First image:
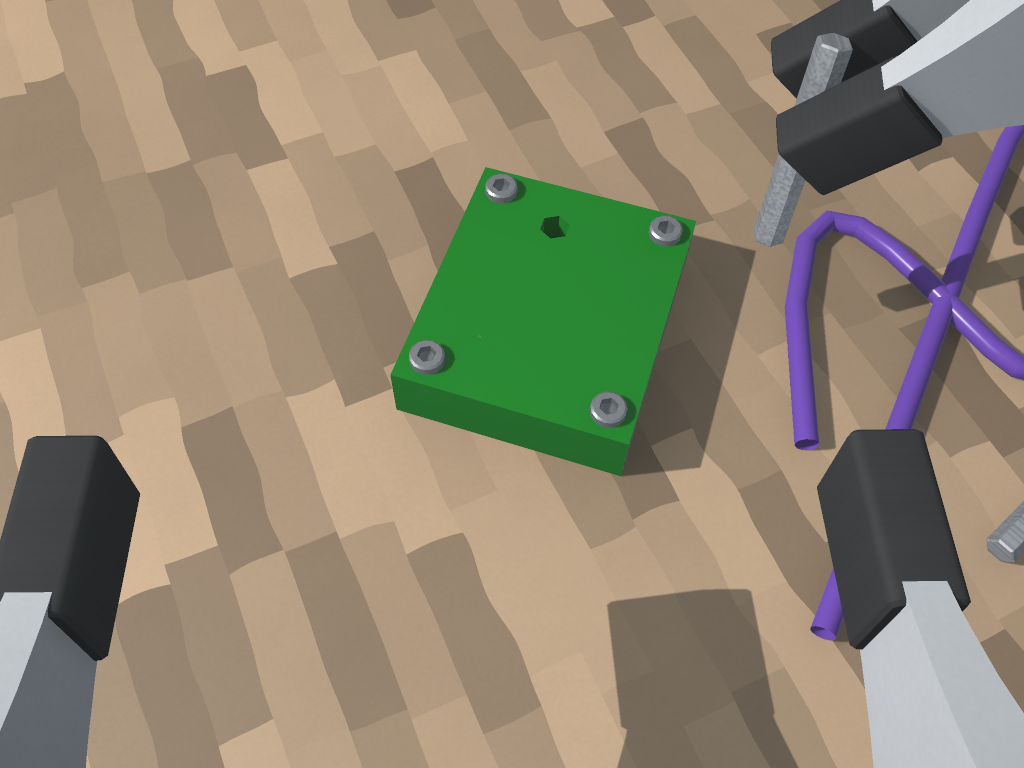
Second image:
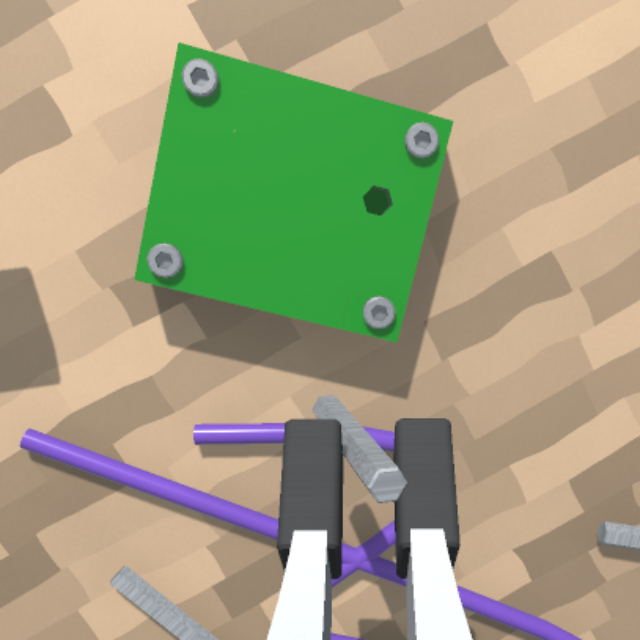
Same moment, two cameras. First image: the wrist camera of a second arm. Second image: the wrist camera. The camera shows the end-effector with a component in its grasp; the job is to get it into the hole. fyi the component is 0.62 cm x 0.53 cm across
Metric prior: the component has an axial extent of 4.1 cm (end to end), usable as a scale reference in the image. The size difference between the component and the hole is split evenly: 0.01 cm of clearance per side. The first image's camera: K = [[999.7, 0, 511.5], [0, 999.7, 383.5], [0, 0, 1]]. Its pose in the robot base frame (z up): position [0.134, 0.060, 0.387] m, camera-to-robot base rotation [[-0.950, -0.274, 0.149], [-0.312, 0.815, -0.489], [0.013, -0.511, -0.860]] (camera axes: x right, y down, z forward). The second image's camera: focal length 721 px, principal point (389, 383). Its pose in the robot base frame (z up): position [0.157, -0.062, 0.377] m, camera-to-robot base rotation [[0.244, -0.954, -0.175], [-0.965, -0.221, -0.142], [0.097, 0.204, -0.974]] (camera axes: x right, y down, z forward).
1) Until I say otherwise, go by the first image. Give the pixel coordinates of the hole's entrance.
(554, 227)
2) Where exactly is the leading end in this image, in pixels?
(767, 238)
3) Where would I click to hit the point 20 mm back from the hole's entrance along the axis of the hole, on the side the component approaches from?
(560, 160)
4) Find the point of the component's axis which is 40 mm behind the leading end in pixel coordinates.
(834, 45)
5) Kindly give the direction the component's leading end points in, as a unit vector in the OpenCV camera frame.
[-0.08, 0.67, 0.73]
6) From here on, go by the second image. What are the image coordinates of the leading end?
(326, 408)
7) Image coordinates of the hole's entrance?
(377, 200)
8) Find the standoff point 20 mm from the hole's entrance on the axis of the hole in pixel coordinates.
(386, 196)
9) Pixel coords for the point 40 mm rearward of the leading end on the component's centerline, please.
(386, 484)
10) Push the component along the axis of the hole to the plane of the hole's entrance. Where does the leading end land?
(325, 392)
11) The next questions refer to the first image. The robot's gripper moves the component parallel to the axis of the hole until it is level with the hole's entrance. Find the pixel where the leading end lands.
(751, 283)
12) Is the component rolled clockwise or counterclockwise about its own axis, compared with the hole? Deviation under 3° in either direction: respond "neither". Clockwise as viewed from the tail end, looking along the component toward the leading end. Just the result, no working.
counterclockwise
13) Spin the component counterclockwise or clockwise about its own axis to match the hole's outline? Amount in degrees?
clockwise, 14°
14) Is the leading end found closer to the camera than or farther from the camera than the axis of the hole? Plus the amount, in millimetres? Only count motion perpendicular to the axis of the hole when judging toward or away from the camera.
closer, 4.6 mm
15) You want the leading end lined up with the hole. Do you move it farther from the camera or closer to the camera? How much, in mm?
farther, 4.6 mm
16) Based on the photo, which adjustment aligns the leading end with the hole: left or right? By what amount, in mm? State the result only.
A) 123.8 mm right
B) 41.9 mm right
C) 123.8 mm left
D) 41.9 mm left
D
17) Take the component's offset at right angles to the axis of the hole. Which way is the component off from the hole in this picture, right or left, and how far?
Right, 41.9 mm
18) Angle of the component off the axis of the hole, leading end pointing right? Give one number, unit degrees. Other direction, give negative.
-1
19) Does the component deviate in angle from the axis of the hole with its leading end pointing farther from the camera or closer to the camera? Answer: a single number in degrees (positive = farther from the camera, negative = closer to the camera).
-12
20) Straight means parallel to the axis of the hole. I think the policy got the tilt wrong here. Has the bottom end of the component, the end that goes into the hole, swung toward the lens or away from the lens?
toward
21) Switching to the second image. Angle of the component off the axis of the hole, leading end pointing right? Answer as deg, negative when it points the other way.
-12
